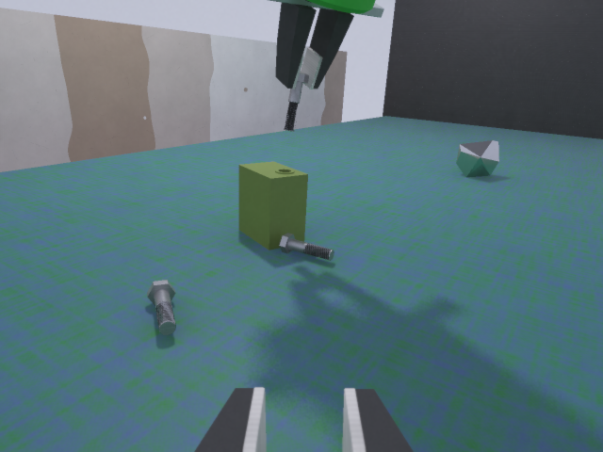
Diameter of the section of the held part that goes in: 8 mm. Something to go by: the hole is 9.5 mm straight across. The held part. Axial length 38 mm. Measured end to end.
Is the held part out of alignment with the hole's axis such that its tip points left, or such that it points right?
Left

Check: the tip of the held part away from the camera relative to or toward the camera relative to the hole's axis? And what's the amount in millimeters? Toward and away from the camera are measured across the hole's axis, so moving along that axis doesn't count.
Can't tell exactly from this view: probably between 9.0 mm toward and 5.0 mm away. I'd look again from closer, or from another side.

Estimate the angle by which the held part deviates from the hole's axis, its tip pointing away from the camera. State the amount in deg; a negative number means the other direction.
-5
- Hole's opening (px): (284, 170)
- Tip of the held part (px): (289, 130)
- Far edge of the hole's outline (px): (284, 169)
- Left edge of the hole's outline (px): (278, 170)
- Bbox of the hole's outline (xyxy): [278, 169, 291, 172]
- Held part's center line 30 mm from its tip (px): (296, 85)
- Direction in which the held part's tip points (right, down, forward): [-0.18, 0.95, 0.26]
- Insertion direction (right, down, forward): [-0.05, 0.94, 0.35]
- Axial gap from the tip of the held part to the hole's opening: 28.8 mm
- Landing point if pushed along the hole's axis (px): (287, 172)
